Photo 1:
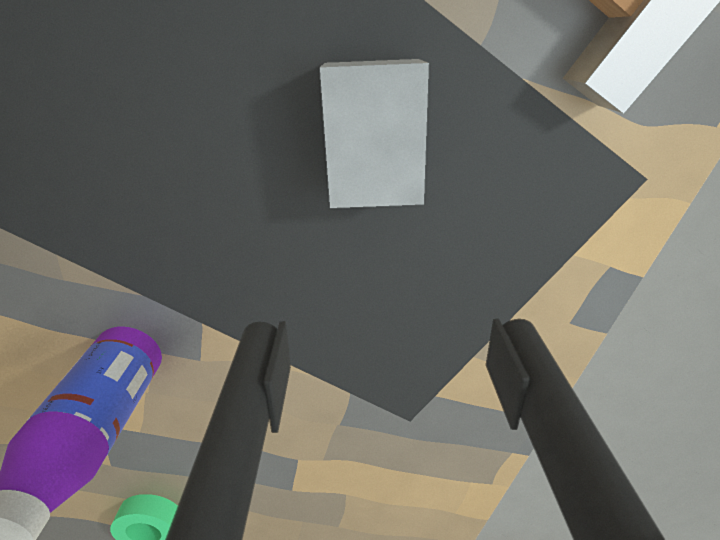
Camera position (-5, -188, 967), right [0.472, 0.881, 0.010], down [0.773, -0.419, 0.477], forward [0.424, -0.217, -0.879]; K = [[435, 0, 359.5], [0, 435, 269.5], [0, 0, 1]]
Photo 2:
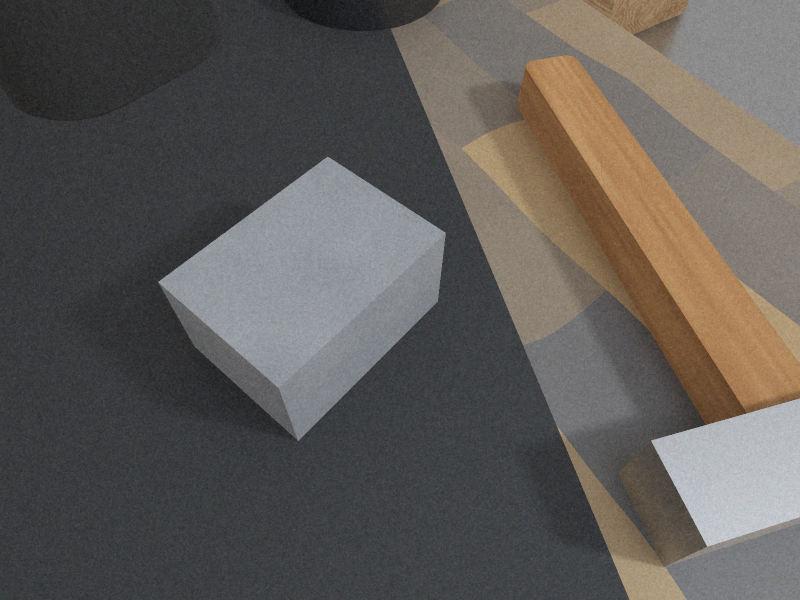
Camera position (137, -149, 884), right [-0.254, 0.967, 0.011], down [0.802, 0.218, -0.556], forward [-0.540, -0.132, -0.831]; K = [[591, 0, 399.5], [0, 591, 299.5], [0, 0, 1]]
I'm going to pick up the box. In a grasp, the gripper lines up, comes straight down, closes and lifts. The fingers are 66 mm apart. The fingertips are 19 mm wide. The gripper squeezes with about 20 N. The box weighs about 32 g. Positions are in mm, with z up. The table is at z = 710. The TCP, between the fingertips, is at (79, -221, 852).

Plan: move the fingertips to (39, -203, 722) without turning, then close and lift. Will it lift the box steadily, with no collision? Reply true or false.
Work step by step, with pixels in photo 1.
Open fingertips: (309, 132) and (430, 131)
Their height above the table: 12 mm
Way in: clear.
The fingers overlap it by 25 mm from their tips.
Width at the pads: 49 mm
Once gripped, the pads press on it head-on.
Weight: about 32 g
Center of mass: (374, 133), 0 mm horizontally from the middle of where it's gripped
The pads can hold that.
Answer: true

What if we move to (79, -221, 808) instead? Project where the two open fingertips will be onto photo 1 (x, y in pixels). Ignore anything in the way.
(302, 277) and (459, 275)

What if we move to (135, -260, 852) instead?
(283, 478) and (447, 476)

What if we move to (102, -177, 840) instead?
(433, 322) and (618, 320)

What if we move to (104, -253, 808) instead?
(273, 348) and (416, 346)

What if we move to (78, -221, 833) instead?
(294, 310) and (473, 308)

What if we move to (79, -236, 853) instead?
(249, 364) and (446, 361)

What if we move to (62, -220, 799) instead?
(286, 236) and (443, 234)

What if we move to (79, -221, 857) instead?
(286, 352) and (492, 350)
